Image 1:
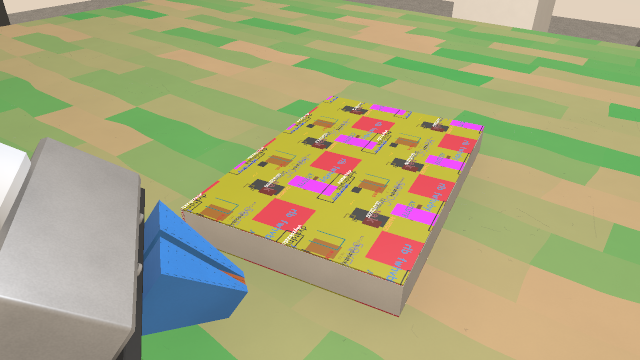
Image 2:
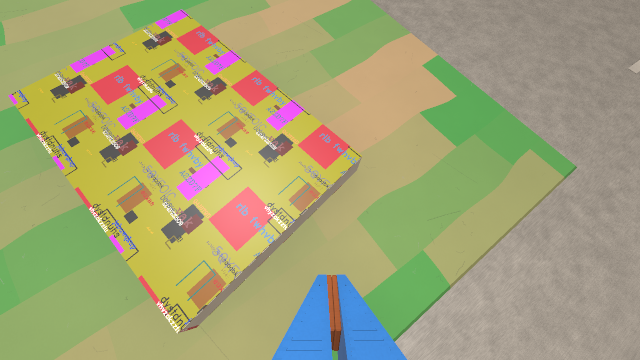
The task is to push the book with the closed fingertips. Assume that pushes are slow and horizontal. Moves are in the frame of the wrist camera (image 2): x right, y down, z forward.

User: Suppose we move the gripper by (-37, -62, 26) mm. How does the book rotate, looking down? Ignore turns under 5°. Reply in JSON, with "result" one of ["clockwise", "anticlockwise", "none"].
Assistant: {"result": "anticlockwise"}

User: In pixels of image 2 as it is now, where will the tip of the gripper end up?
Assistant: (271, 170)

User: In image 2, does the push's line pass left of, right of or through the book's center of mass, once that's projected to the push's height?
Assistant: Right of it
